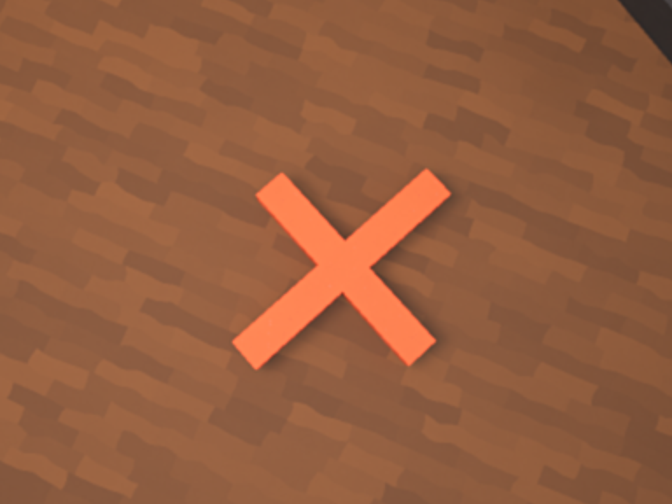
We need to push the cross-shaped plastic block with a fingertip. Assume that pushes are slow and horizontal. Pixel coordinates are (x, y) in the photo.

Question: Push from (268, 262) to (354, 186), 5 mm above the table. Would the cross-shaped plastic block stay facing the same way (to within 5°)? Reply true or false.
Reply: false
